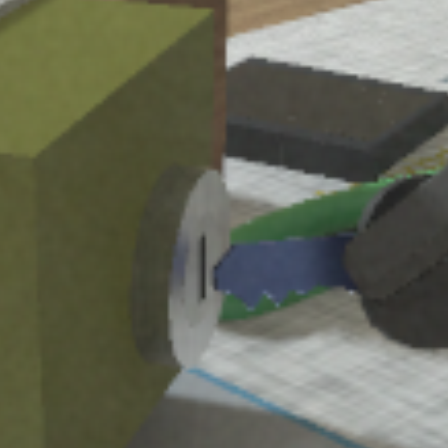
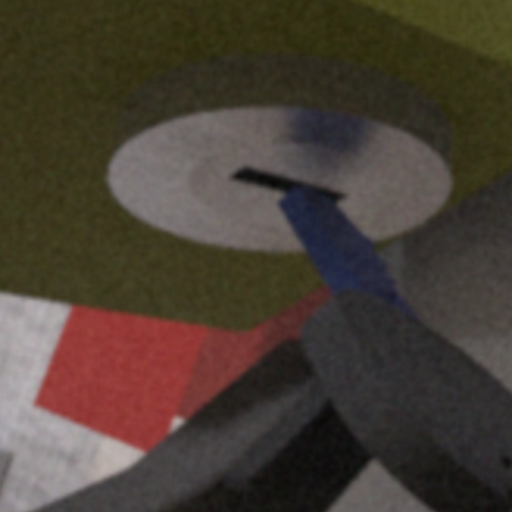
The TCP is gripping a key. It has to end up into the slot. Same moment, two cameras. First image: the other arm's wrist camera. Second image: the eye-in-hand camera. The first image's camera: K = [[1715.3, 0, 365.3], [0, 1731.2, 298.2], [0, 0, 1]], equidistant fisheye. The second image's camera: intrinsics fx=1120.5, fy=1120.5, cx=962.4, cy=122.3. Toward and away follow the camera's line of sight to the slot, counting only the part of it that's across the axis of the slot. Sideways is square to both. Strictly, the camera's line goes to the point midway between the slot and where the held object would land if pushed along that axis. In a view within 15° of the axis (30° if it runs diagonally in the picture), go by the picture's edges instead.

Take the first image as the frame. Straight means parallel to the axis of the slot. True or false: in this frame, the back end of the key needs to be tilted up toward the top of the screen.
False
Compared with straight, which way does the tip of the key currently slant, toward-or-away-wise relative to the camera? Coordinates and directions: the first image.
Toward the camera
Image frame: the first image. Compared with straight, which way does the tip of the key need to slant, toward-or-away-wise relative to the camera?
Away from the camera
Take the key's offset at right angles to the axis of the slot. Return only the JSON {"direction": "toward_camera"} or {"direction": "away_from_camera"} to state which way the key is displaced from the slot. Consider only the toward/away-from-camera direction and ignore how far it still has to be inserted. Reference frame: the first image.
{"direction": "away_from_camera"}
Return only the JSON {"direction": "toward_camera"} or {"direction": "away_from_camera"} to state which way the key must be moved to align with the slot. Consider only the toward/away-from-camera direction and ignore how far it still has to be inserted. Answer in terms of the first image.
{"direction": "toward_camera"}
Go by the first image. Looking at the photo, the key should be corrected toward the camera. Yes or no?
Yes
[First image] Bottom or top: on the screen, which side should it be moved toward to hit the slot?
top
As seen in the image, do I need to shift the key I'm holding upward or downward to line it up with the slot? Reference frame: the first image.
upward
